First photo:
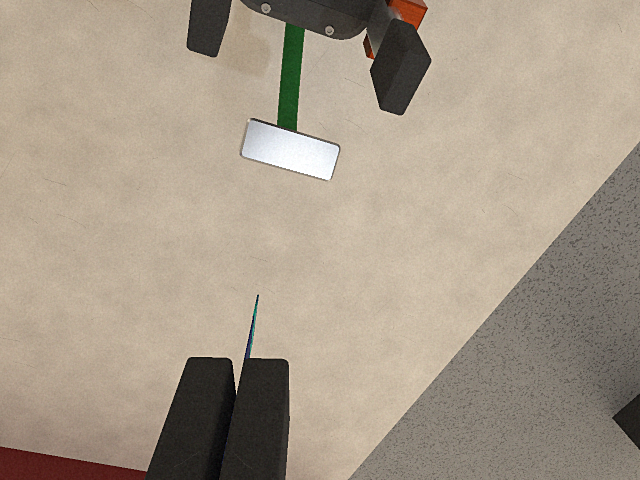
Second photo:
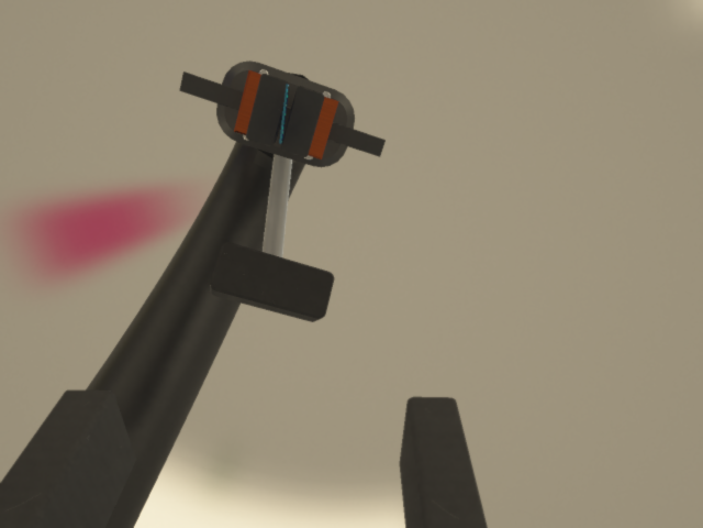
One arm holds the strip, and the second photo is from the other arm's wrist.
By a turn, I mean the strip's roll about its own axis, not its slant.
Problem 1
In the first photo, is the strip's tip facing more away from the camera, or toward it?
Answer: Away

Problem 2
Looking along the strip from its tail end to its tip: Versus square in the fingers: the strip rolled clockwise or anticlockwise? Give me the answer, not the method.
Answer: Clockwise

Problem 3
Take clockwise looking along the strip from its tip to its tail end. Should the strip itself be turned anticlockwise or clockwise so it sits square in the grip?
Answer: Clockwise
